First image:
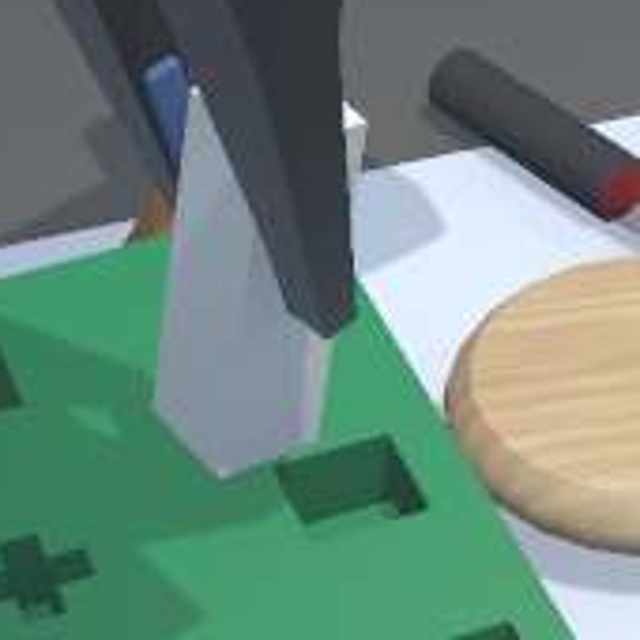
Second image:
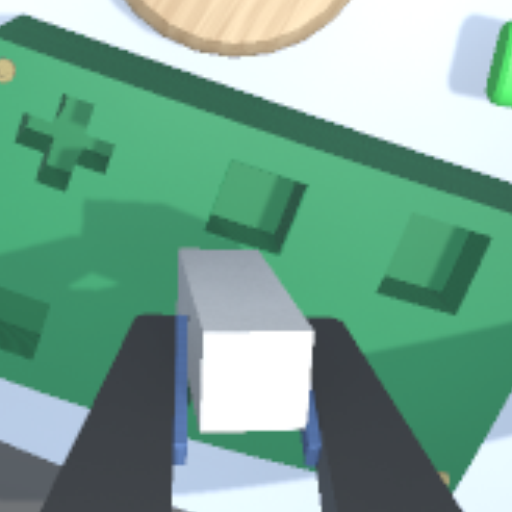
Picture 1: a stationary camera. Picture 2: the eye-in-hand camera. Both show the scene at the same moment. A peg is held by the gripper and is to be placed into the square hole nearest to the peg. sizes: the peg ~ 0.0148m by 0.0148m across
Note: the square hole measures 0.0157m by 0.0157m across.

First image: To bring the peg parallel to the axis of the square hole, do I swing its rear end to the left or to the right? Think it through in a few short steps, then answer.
Leading end at [234, 428]
20 mm back along its center line: [251, 299]
If it were straight, that would be at [220, 301]
The difference has a component of 31.7 px to the right
At about 8.31 px/mm, that's 31.7 / 8.31 = 3.8 mm
Its rear end leans asin(3.8 / 20) = 11° that way, so its leading end points to the left
Answer: left
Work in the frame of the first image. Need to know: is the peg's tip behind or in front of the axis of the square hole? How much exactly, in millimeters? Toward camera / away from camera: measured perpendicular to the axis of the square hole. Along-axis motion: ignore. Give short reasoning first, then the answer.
The first image: leading end at [234, 428], square hole at [349, 485]
The second image: leading end at [216, 286], square hole at [255, 209]
Let g be the gap along the axis, d the offset away from the first image's camera, and s the offset to the right in the first image
s ≈ -13.7 mm
In the first image it looks 8.2 mm out along the axis: 0.75 g + 0.66 d + 0.02 s = 8.2
In the second image it looks 13.4 mm out along the axis: 0.35 g - 0.65 d - 0.68 s = 13.4
Solving: g = 11.4 mm, d = -0.1 mm
Answer: in front, 0.1 mm
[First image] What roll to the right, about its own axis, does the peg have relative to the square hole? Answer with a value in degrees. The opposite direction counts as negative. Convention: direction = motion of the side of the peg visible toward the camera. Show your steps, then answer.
Across its leading end, its midline runs from [187, 445] to [279, 411]
Matched to the square hole, that would run from [180, 434] to [287, 421]
So it's rolled about 17° to the right
Answer: 17
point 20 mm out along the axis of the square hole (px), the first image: [339, 362]
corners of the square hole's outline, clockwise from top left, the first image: [271, 464], [386, 431], [430, 507], [311, 542]
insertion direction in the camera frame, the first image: [0.07, 0.84, 0.54]
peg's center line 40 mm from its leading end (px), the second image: [247, 361]
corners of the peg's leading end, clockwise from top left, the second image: [180, 250], [255, 251], [251, 321], [178, 321]
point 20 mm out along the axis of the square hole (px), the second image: [261, 248]
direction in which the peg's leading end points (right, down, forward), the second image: [-0.10, 0.01, 0.99]
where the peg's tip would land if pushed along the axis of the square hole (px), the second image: [216, 262]
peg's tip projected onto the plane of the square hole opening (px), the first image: [241, 497]
